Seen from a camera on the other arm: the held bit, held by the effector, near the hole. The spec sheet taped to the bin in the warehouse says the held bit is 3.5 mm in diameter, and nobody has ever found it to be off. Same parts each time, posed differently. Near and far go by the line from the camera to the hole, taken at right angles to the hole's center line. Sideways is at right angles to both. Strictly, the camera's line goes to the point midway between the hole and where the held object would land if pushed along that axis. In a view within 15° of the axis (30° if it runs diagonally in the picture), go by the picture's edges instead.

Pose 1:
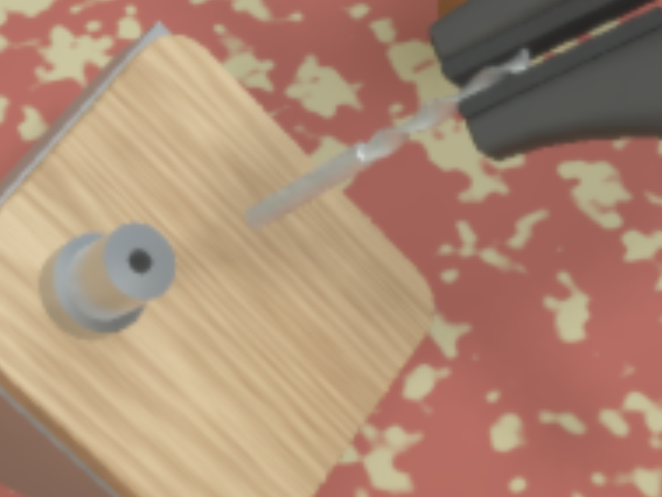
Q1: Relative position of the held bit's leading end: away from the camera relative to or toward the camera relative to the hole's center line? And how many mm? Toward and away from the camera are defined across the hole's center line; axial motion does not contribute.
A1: Away, 8 mm
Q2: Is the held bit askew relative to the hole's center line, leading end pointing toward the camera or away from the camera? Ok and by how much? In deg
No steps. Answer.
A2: Toward, 19°

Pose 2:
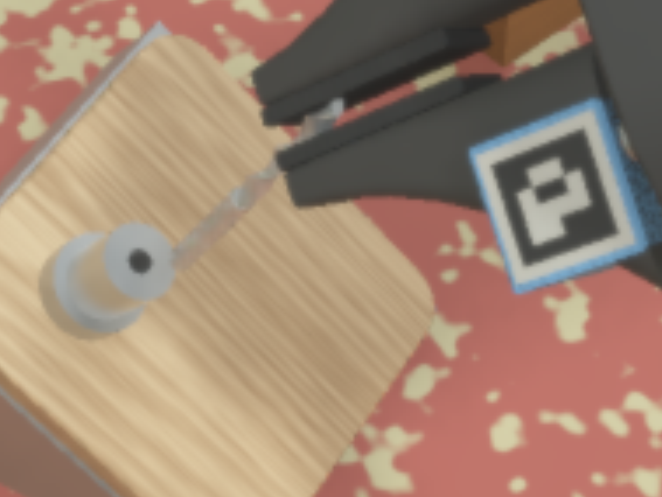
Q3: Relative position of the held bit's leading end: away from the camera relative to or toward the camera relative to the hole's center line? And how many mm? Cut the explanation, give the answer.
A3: Away, 1 mm
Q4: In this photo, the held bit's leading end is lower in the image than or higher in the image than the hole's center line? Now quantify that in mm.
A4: Lower, 3 mm

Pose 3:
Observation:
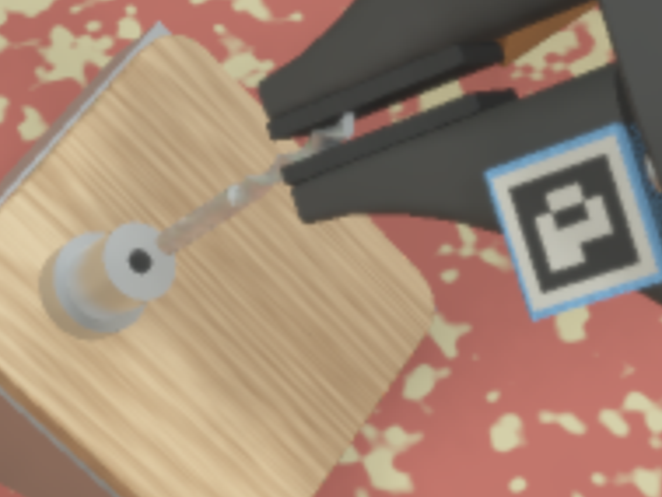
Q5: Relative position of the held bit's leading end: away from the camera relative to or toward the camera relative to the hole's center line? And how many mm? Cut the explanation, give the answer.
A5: Toward, 2 mm

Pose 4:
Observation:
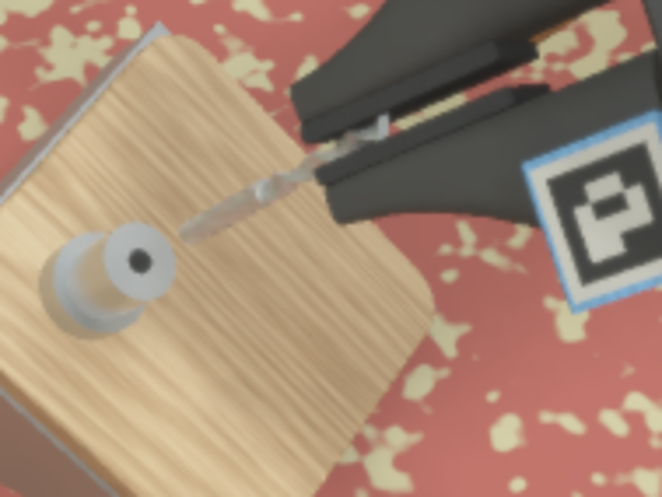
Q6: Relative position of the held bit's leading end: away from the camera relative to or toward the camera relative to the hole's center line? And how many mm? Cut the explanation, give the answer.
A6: 0 mm
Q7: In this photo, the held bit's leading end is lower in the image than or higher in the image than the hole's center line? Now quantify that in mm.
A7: 0 mm
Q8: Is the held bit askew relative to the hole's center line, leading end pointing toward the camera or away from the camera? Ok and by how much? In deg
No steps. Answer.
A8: 0°

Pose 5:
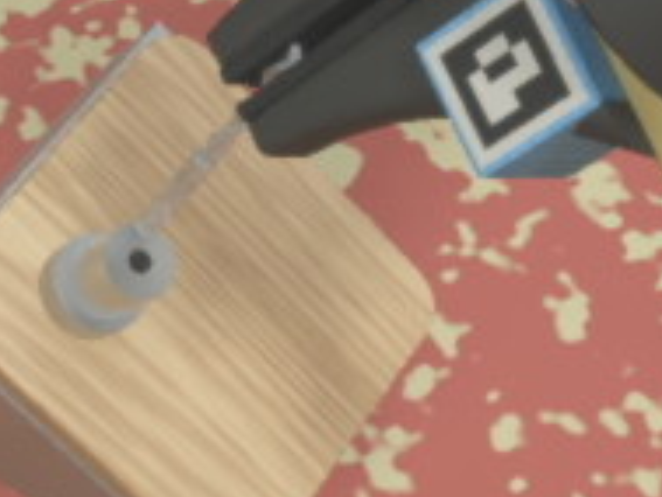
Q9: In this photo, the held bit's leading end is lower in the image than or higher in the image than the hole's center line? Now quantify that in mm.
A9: Higher, 4 mm
